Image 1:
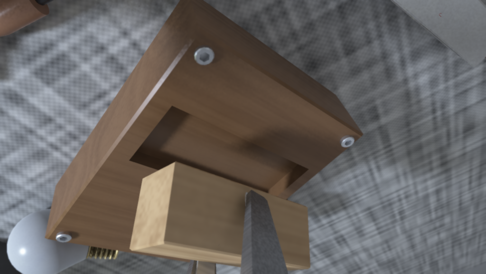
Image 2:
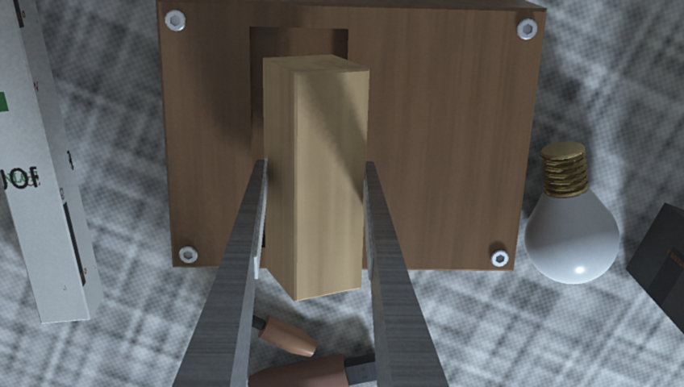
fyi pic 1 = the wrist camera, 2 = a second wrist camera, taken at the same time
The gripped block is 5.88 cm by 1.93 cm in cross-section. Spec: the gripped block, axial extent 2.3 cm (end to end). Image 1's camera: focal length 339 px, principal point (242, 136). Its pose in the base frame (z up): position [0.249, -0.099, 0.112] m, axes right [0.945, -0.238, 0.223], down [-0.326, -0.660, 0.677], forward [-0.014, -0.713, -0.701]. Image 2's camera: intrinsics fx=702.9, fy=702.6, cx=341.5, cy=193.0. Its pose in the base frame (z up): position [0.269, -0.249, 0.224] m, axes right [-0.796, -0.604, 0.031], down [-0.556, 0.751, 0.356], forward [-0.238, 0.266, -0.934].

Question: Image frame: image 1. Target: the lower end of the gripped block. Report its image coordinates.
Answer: (232, 192)
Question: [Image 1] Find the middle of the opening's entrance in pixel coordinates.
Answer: (228, 165)
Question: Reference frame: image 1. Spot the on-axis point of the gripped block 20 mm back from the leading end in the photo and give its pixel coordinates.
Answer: (229, 252)
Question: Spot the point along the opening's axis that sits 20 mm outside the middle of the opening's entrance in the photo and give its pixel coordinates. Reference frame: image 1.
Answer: (239, 208)
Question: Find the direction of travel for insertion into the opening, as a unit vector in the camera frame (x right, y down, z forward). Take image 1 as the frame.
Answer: [-0.22, -0.68, 0.70]
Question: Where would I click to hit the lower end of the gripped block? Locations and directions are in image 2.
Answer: (296, 163)
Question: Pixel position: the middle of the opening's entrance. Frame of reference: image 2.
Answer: (298, 144)
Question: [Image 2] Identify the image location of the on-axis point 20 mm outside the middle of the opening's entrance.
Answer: (296, 166)
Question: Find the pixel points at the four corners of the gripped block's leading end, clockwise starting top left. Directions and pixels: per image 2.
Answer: (264, 59), (329, 56), (325, 254), (266, 264)
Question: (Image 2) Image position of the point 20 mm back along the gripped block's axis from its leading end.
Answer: (327, 186)
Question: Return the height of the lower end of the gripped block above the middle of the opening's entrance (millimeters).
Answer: 13.6 mm
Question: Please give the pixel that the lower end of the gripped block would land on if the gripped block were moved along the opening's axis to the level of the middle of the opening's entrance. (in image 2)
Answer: (298, 149)
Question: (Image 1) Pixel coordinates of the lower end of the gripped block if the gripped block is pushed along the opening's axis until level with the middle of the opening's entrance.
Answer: (225, 164)
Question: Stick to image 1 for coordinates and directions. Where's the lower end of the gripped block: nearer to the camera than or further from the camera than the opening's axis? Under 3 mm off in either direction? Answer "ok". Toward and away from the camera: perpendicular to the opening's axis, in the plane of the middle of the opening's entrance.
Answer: ok
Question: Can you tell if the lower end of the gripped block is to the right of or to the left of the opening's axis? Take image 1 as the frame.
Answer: Left
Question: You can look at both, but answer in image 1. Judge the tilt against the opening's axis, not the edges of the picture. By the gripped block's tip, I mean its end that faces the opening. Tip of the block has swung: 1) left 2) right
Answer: 2
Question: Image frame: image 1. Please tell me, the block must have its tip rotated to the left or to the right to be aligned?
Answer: To the left.
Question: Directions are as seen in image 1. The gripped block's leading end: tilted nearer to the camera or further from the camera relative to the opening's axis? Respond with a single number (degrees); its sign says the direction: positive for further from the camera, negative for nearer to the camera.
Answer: -17
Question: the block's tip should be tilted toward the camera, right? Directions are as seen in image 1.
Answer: no
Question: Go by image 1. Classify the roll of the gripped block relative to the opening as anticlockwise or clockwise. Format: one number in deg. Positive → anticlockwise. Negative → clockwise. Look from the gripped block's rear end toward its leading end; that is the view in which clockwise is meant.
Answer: 0
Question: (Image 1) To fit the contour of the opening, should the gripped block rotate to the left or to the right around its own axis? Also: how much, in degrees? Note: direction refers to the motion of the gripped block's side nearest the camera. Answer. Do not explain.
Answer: 0°
